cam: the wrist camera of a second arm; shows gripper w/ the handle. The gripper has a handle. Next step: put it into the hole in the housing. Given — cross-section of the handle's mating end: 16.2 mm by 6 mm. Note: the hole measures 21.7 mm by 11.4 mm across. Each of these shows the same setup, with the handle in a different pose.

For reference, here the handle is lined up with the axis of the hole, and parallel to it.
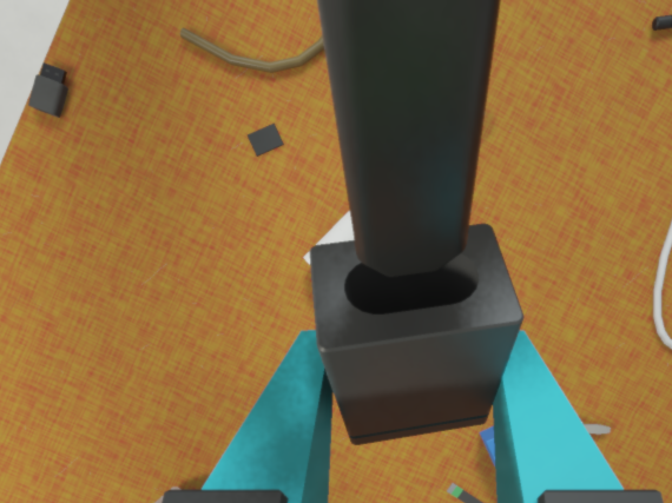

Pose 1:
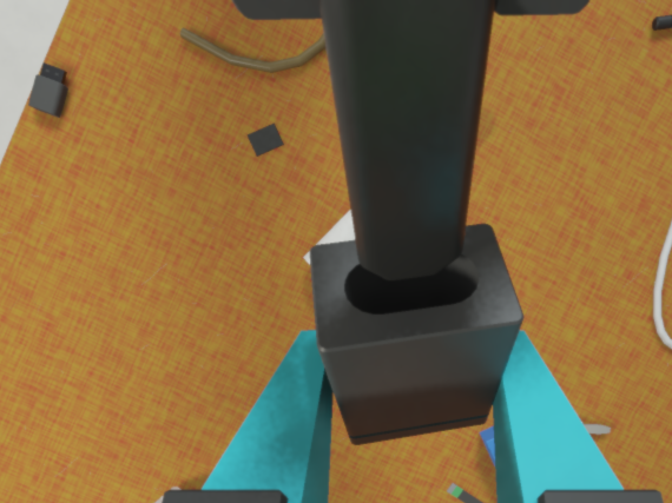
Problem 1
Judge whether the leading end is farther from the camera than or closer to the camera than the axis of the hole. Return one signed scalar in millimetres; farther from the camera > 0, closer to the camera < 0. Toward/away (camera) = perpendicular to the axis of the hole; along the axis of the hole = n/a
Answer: 1.8

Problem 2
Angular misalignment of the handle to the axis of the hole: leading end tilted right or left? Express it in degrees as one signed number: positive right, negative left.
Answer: 0.0
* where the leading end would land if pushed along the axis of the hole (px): x=410, y=272

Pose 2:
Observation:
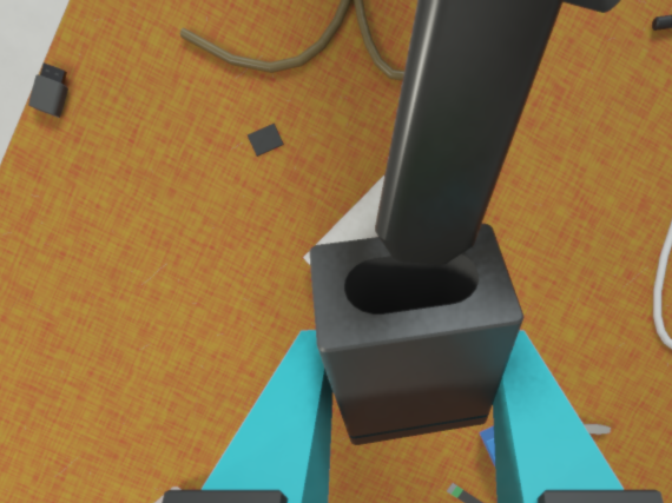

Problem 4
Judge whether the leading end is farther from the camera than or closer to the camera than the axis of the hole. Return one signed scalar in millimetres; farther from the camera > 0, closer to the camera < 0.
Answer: 3.7

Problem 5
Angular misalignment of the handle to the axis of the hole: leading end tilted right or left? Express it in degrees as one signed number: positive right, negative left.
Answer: -12.8
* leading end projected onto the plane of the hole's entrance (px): x=419, y=263

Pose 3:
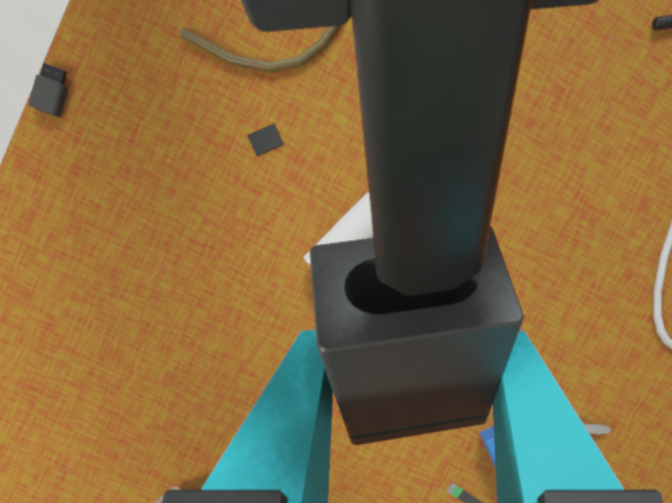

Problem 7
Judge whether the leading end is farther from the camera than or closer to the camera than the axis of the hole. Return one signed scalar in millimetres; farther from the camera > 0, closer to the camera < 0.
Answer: -1.2

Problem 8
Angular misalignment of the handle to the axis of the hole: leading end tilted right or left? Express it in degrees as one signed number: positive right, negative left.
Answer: -0.1
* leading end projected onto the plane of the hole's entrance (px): x=429, y=287

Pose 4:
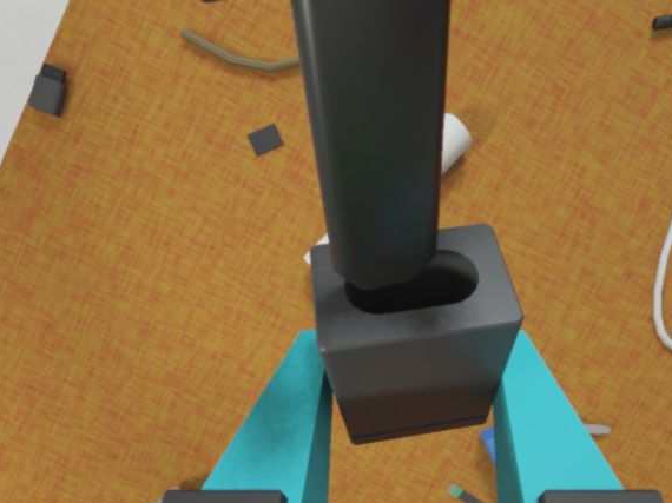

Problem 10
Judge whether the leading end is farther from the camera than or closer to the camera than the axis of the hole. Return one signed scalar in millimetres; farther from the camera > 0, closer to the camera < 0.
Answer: -0.4

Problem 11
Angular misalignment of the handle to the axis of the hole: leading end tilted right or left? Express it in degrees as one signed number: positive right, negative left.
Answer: -0.9
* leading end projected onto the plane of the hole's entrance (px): x=387, y=283

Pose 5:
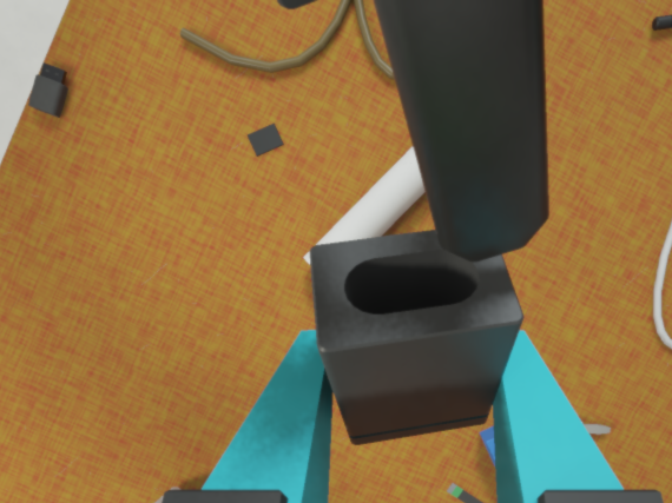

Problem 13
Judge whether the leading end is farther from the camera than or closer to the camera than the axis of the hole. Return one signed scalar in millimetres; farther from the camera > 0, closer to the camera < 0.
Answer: 3.3

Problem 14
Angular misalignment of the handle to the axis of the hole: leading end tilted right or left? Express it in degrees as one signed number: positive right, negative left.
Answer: 15.1
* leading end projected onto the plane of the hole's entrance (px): x=490, y=272

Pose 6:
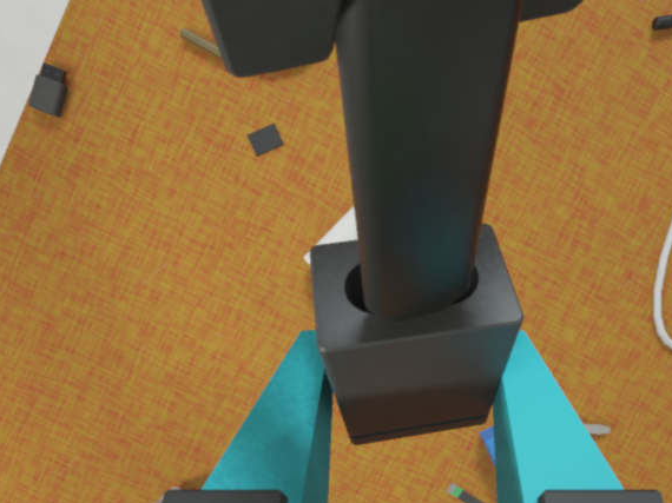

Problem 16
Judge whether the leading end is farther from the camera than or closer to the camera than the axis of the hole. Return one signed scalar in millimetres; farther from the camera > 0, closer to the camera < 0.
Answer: -5.5

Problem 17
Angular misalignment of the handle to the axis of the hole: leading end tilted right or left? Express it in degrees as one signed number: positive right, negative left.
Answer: -1.1
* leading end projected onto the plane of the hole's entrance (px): x=417, y=308

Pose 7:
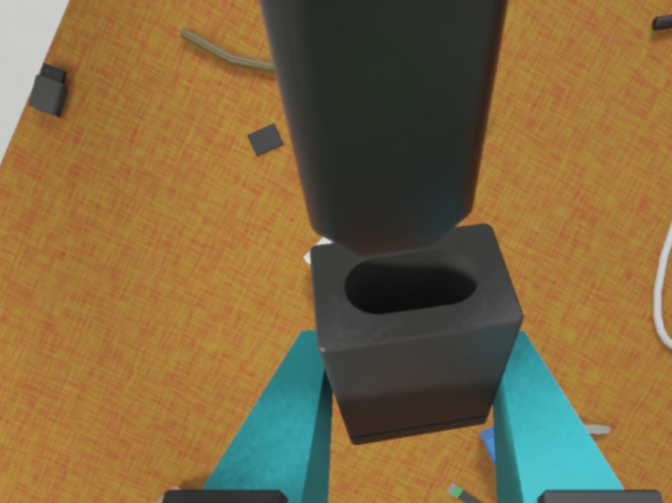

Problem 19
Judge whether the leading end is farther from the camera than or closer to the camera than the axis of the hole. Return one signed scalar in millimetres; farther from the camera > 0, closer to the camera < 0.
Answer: -12.5

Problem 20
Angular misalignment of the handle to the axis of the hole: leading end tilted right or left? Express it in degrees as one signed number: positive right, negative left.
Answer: -1.2
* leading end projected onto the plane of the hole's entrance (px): x=399, y=348
